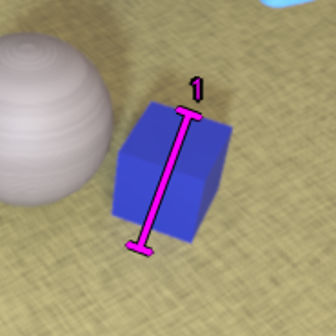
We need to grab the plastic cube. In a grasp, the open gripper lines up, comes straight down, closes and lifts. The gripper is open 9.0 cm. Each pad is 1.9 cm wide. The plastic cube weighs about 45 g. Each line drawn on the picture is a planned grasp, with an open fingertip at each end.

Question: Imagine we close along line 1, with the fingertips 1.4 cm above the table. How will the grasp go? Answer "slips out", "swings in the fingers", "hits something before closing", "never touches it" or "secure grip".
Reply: secure grip
